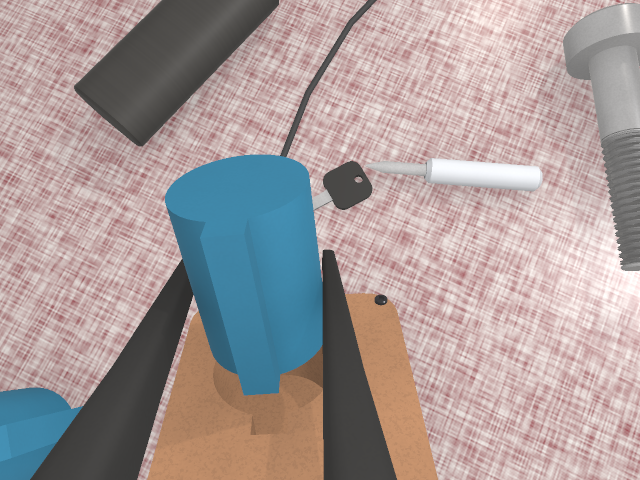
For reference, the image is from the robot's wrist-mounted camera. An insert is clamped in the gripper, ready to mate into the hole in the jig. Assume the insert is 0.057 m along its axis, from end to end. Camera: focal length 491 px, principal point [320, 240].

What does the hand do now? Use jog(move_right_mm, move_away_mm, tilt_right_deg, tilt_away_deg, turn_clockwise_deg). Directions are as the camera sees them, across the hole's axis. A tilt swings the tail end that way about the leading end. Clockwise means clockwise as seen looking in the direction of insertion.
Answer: jog(-0.1, -6.5, 3, 0, -2)
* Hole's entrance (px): [273, 365]
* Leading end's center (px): [268, 331]
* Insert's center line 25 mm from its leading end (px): [256, 274]
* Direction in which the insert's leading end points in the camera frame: [0.10, 0.83, 0.55]
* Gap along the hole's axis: 10 mm
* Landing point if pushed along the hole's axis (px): [271, 351]
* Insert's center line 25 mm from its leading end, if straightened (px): [261, 273]
